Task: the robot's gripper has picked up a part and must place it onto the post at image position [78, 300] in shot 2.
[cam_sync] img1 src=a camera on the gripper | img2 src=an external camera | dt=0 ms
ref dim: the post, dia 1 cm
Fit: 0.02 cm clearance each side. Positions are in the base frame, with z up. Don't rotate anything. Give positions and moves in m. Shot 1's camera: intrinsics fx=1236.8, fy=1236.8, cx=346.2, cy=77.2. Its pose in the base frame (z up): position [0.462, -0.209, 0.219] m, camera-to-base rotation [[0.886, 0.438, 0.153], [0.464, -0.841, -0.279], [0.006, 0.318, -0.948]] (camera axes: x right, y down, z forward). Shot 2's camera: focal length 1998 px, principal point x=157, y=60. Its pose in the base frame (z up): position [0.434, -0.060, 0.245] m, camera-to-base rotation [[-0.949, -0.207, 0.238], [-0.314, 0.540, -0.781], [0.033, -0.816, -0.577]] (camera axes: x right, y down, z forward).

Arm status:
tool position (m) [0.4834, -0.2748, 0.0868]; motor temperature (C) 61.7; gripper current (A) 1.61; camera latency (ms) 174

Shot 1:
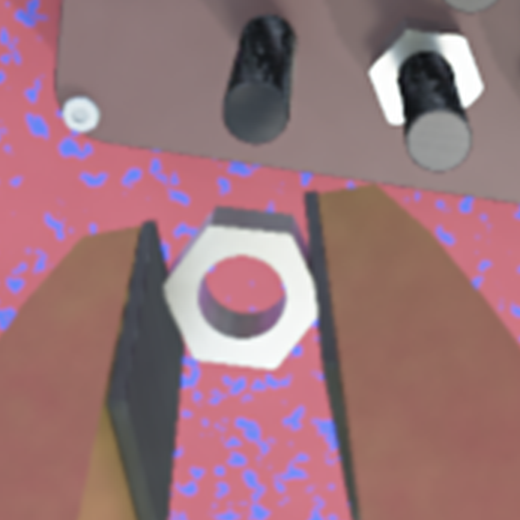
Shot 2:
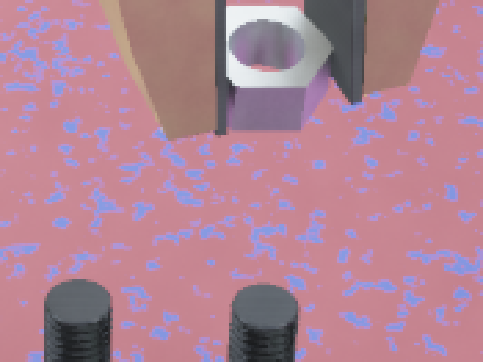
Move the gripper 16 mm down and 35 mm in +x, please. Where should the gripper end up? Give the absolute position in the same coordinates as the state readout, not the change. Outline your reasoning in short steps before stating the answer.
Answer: Now at [0.4834, -0.2748, 0.0868]
Move by [0.0350, 0.0000, -0.0160]
x: 0.4834 + 0.0350 = 0.5184
y: -0.2748 + 0.0000 = -0.2748
z: 0.0868 - 0.0160 = 0.0708
So: [0.5184, -0.2748, 0.0708]
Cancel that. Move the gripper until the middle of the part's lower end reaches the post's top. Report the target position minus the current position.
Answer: [0.0204, 0.0158, -0.0313]
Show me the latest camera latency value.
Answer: 174 ms
